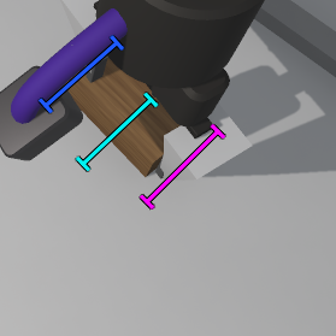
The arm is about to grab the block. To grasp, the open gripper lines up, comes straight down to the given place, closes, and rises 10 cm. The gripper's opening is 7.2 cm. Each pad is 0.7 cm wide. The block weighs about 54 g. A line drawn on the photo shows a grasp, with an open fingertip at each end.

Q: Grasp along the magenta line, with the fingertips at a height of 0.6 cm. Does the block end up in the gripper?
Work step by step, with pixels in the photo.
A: Open fingertips: (147, 201) and (217, 131)
Way in: clear.
Between the pads: nothing. They close 0.6 cm to the side of it.
Answer: No.
